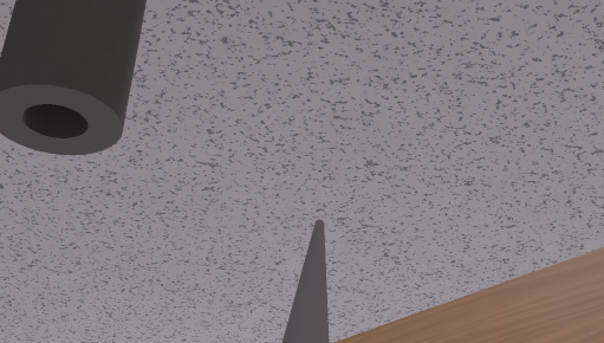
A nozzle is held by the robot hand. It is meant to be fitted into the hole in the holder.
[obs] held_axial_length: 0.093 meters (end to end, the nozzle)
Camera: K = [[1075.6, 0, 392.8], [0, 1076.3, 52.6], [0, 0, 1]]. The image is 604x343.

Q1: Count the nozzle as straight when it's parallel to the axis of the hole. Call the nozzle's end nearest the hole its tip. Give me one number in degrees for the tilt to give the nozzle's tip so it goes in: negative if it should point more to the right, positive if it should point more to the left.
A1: +6°

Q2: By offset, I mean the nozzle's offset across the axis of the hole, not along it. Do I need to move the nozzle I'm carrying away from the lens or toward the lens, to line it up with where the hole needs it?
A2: I need to move it toward the lens.

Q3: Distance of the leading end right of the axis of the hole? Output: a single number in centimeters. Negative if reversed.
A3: 3.85

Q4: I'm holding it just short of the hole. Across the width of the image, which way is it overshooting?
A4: To the right.

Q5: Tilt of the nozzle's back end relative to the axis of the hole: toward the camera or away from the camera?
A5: Toward

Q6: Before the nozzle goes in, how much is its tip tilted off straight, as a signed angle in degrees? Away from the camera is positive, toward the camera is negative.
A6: +33°

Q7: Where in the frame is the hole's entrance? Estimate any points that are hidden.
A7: (55, 121)

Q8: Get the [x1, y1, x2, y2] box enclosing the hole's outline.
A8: [22, 104, 87, 138]

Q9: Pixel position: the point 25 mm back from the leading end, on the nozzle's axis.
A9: (307, 325)

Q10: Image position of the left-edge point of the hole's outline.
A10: (22, 117)

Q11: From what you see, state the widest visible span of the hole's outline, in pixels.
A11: 66 px

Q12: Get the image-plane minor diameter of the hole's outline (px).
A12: 32 px

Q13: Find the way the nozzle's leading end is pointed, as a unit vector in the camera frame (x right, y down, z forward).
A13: [-0.01, -0.35, 0.94]

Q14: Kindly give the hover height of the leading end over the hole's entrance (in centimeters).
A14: 0.87 cm

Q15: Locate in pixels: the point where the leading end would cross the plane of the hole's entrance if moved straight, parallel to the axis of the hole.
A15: (322, 171)
